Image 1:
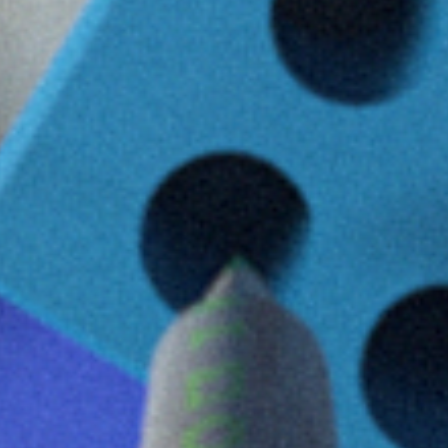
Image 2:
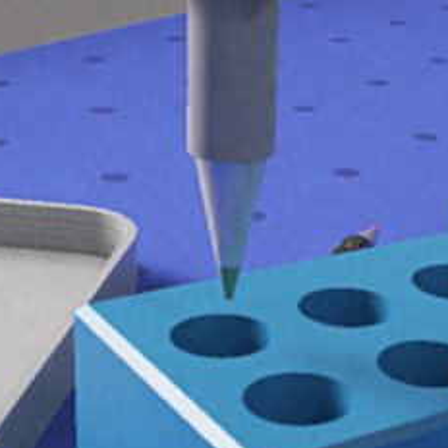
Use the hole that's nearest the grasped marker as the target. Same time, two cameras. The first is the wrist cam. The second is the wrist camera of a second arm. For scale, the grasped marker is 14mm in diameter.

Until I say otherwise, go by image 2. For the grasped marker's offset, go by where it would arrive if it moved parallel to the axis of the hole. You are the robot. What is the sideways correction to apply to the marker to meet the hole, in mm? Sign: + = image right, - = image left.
-1.1 mm
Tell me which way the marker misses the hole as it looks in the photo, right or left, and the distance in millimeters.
Right, 1.1 millimeters
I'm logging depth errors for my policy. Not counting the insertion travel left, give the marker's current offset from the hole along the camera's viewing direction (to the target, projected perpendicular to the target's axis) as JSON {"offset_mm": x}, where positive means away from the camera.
{"offset_mm": -0.7}
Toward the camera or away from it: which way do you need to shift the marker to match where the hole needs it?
Away
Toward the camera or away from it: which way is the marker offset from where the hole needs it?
Toward
